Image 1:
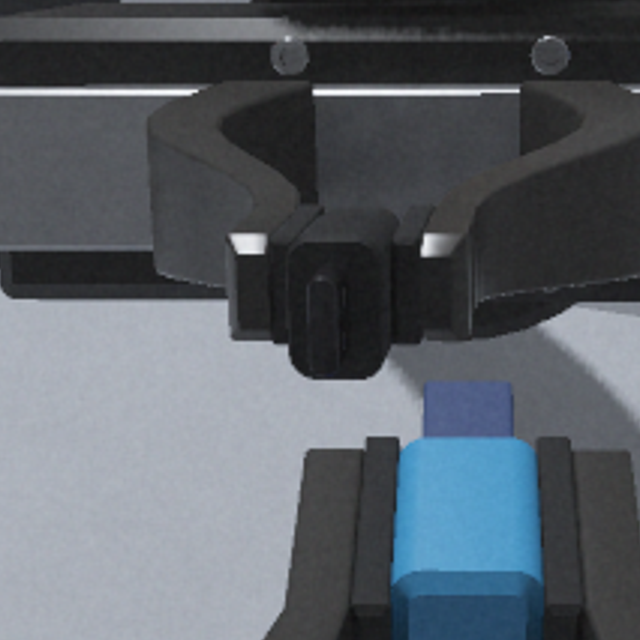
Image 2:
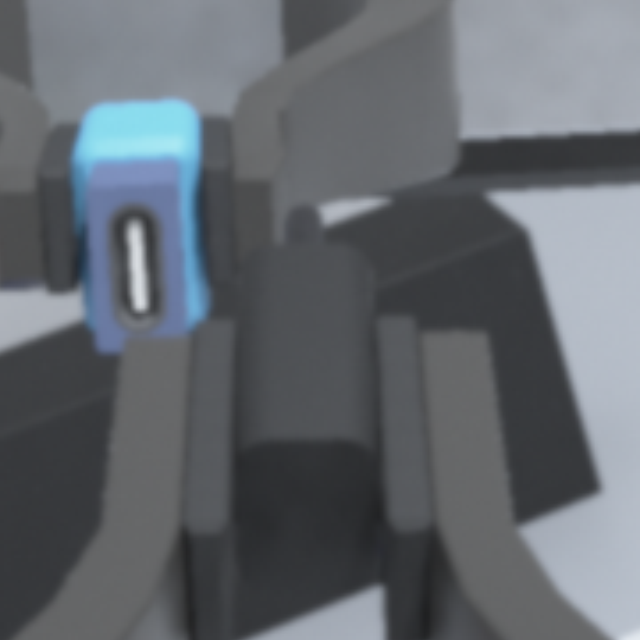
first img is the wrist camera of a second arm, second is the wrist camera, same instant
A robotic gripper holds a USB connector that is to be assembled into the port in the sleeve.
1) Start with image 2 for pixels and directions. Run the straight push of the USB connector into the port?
No. Swing the USB connector's rear end 2.6° to the right and 19.9° toward the top of the picture, pivoting on its leading end. Shift the USB connector 11.5 mm to the left and 3.8 mm toward the bottom of the picture. Then push it straight in.
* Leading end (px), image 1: (322, 328)
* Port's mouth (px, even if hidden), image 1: (468, 448)
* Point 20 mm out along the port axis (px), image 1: (468, 308)
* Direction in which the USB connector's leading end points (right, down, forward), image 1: [-0.04, 0.27, -0.96]
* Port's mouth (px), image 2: (137, 268)
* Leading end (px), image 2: (304, 255)
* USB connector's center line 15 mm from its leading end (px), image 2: (306, 399)
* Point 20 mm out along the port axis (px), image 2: (127, 355)
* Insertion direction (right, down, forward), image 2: [-0.08, -0.26, 0.96]
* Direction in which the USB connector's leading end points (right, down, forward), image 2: [-0.03, -0.57, 0.82]
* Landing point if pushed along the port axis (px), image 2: (296, 213)
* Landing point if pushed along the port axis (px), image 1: (311, 410)
